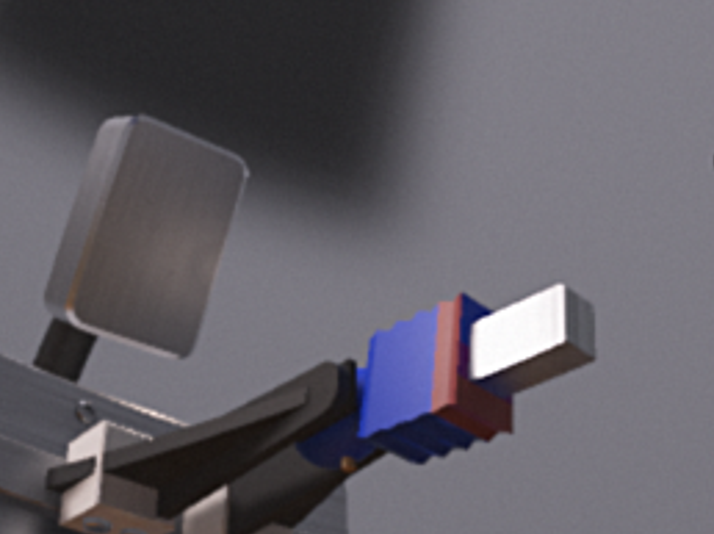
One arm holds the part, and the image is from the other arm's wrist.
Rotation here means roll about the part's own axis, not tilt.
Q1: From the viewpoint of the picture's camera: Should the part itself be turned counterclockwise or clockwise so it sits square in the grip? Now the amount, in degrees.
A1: 6° counterclockwise
